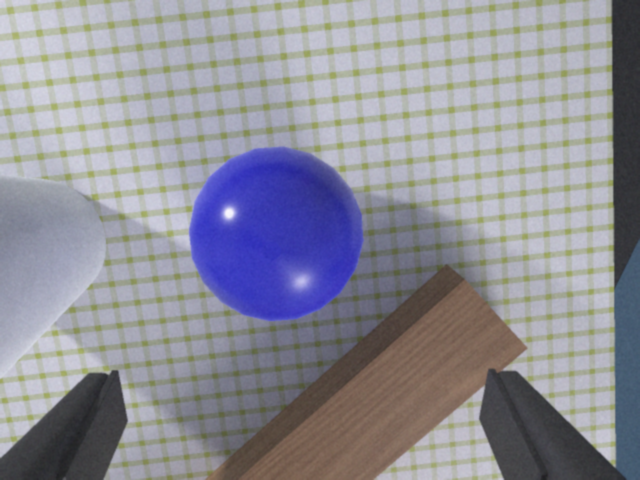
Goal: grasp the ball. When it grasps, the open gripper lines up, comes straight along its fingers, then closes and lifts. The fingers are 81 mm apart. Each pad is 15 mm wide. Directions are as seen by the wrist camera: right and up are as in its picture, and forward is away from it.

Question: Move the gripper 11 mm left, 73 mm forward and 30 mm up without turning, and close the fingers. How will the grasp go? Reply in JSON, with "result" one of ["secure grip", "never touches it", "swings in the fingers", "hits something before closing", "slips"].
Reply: {"result": "slips"}
